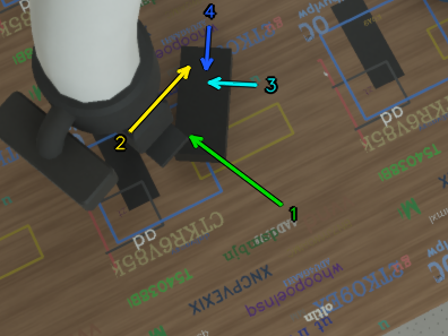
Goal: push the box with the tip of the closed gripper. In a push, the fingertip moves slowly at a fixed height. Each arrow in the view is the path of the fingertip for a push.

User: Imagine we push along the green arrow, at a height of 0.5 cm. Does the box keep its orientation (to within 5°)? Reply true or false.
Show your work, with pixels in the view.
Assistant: The push goes from (280, 204) to (191, 137).
In the view, it goes mostly left.
The center of mass is at (203, 104).
The push's line passes below the center of mass.
Pushing left, below the center of mass, turns it clockwise.
Answer: false
